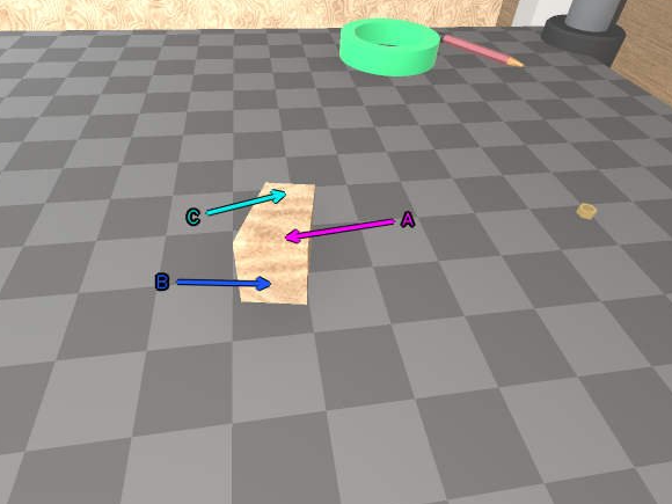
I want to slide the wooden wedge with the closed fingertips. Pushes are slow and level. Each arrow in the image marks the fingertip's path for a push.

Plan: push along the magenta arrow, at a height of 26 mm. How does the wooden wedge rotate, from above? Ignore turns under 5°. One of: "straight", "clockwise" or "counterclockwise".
clockwise
